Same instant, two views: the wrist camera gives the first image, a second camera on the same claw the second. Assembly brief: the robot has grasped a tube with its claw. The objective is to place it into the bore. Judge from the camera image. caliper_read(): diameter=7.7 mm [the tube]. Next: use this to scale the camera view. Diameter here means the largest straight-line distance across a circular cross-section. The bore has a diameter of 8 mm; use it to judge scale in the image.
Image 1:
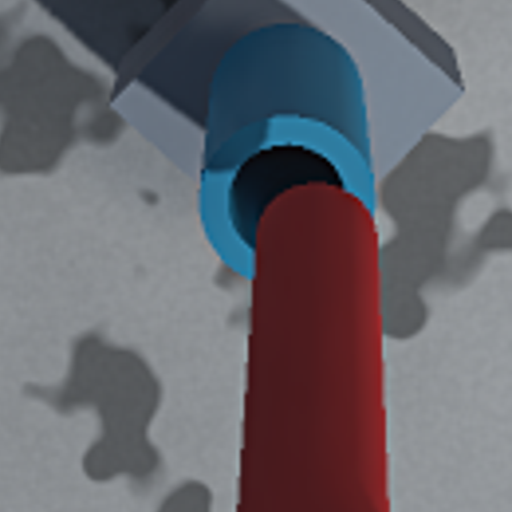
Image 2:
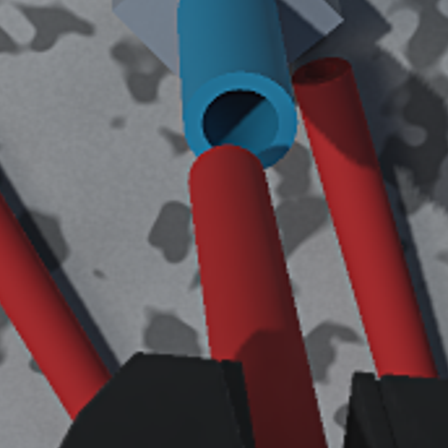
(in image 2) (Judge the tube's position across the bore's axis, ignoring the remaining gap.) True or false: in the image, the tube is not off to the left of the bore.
False
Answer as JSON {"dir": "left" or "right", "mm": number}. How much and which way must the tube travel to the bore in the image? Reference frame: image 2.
{"dir": "right", "mm": 2.0}
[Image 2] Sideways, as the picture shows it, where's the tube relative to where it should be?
Too far left
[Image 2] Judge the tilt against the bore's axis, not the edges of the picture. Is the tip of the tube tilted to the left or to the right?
The tip is tilted to the left.
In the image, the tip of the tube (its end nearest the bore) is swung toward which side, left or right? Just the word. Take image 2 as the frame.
left
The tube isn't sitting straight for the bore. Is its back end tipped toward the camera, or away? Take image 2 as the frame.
Toward
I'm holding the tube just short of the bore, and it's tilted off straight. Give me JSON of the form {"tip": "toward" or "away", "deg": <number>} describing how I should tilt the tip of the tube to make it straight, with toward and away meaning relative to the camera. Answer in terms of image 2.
{"tip": "toward", "deg": 4}
